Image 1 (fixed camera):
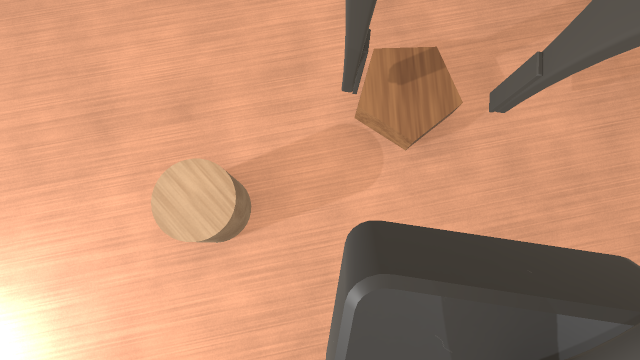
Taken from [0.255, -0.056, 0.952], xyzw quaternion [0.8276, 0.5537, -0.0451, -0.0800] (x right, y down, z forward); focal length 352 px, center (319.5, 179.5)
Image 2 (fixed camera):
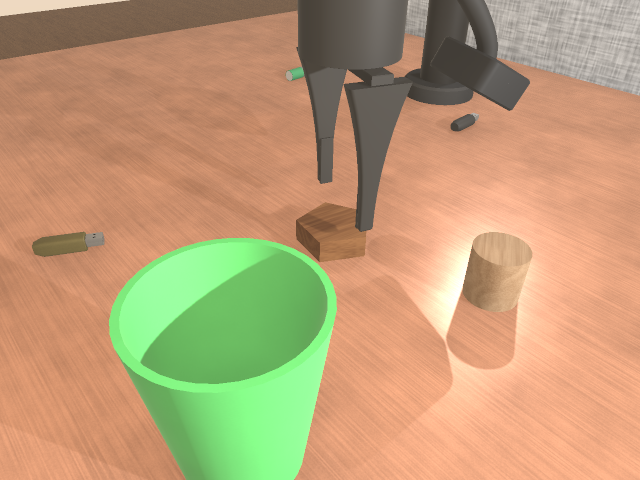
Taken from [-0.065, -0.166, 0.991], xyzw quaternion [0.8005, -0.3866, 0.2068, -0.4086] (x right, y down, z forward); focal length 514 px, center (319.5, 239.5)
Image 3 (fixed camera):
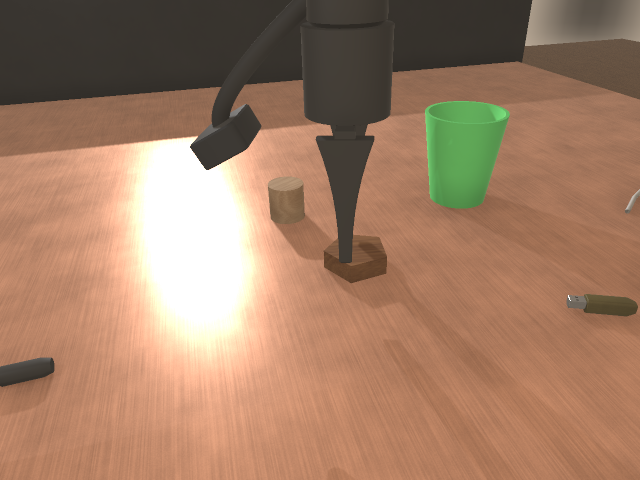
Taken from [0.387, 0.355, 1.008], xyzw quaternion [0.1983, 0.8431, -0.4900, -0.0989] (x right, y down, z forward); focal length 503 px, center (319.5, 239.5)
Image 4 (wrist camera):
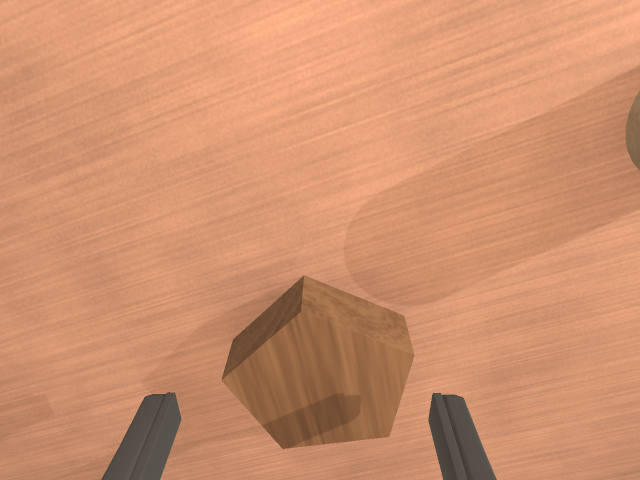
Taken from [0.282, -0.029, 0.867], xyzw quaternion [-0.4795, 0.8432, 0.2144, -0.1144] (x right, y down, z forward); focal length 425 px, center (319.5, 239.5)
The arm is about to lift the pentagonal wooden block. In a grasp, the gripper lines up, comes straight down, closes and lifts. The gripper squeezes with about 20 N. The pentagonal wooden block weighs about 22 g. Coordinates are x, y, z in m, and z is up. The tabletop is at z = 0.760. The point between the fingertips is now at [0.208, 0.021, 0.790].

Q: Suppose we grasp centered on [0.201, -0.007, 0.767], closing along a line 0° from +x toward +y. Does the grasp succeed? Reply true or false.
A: false
